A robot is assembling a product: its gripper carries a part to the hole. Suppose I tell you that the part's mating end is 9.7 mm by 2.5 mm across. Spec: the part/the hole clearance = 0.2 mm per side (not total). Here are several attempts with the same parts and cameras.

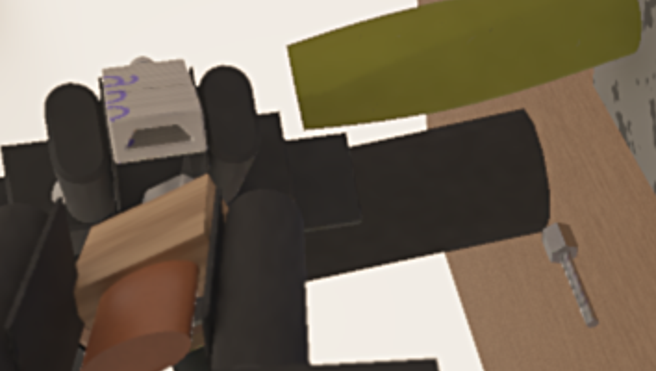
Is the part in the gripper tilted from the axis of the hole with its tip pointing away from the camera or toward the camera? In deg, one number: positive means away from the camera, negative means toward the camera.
1.7
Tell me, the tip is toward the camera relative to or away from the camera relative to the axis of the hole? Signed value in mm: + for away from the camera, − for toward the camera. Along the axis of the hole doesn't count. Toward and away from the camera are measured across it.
2.7
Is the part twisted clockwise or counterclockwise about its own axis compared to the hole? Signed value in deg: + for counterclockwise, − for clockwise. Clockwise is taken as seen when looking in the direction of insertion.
22.9
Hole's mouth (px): [158, 136]
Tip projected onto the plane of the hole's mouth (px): [160, 153]

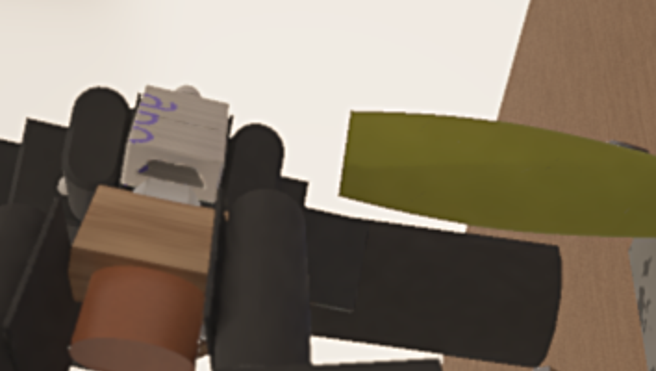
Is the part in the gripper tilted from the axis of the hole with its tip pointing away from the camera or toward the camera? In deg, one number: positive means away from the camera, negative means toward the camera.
0.0
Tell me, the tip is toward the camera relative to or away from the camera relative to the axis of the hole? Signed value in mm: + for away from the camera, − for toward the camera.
0.2
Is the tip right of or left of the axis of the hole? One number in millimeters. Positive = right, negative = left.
0.0
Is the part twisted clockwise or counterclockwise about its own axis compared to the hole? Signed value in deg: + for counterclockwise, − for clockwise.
0.0
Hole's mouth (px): [172, 173]
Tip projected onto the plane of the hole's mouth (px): [171, 174]

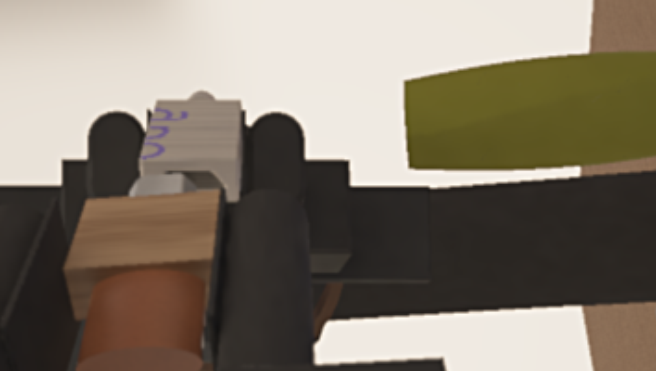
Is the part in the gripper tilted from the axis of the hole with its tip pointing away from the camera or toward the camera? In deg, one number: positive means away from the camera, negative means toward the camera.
-2.3
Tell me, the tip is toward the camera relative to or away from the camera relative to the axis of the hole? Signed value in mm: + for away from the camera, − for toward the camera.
-0.4
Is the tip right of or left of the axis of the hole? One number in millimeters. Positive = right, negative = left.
-3.8
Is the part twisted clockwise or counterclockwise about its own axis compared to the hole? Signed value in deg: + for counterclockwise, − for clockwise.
3.2
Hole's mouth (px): [189, 181]
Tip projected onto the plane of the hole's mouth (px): [164, 173]

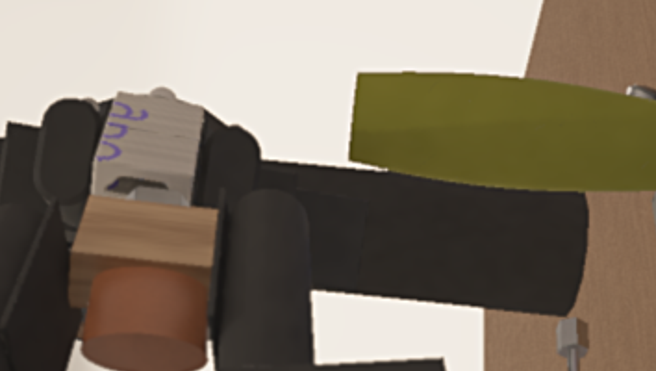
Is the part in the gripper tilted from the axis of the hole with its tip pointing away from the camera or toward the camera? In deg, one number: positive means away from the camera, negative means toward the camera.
7.1
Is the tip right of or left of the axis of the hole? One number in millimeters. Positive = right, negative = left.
2.5
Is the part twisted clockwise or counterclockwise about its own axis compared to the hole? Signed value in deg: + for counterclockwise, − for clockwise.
0.8
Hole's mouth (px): [141, 189]
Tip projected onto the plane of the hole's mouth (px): [159, 192]

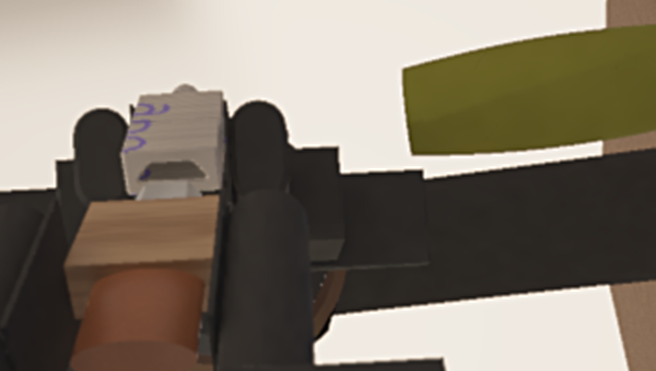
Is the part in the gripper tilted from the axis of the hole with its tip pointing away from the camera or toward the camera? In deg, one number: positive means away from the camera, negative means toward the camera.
-0.1
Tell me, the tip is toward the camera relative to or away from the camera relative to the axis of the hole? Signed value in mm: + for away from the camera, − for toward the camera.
-0.2
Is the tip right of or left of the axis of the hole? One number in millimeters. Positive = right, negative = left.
0.0
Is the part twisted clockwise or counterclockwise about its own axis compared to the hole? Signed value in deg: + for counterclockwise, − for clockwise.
0.0
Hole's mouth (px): [171, 171]
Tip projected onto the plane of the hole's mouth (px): [172, 170]

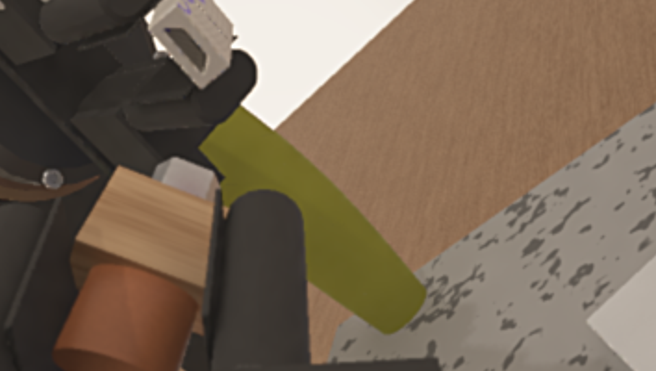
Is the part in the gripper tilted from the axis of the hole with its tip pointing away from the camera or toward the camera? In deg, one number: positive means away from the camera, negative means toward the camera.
-9.1
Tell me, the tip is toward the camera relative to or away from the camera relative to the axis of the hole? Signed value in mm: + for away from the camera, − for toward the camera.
2.8
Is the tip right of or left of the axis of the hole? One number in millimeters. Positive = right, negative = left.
4.1
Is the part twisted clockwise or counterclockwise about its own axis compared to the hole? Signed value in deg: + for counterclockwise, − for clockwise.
30.3
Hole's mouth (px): [188, 47]
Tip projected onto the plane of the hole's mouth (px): [208, 68]

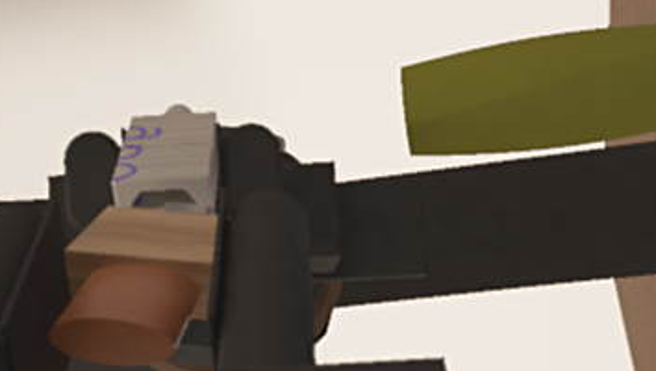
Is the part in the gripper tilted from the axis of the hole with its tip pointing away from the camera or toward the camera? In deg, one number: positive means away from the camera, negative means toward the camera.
7.5
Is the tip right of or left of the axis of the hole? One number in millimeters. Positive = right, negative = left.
4.0
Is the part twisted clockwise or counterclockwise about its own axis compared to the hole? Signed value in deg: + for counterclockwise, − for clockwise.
-5.7
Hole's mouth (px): [163, 200]
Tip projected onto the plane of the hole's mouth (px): [190, 202]
